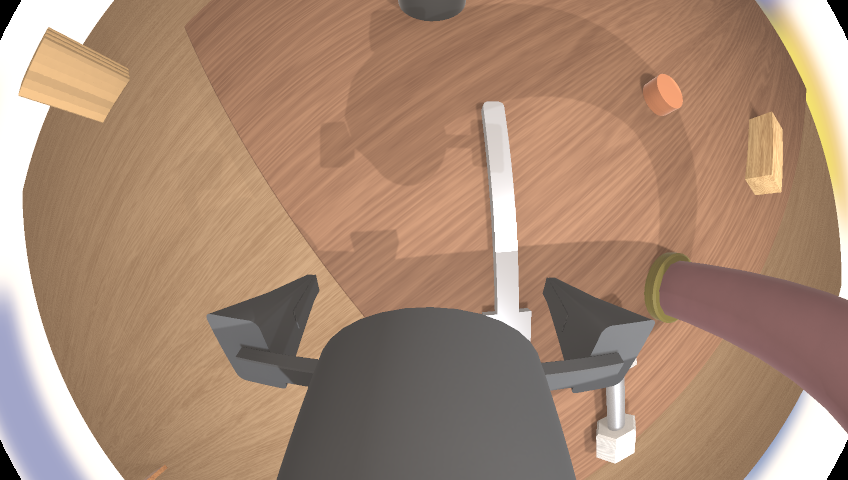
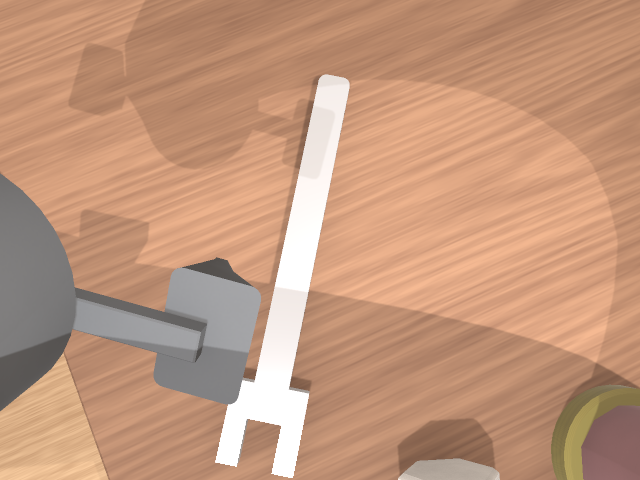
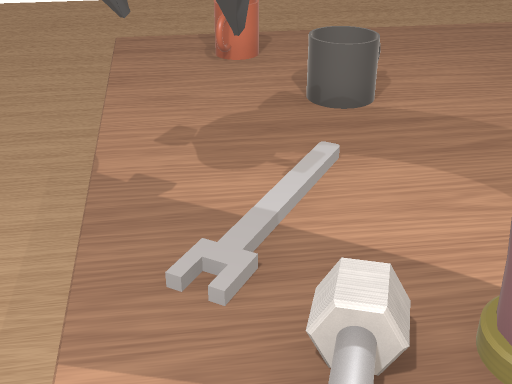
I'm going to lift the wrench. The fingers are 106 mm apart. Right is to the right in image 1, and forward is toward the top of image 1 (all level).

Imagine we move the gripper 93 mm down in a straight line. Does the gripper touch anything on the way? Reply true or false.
false
